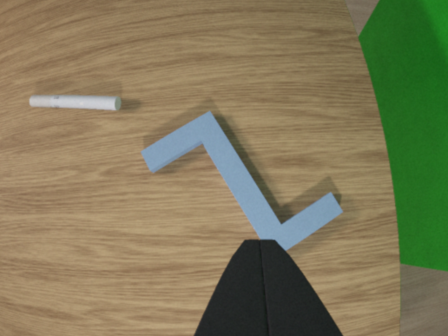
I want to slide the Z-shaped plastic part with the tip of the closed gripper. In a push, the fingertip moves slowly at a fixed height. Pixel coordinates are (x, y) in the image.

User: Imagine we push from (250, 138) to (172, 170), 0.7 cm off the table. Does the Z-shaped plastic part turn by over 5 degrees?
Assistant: Yes.
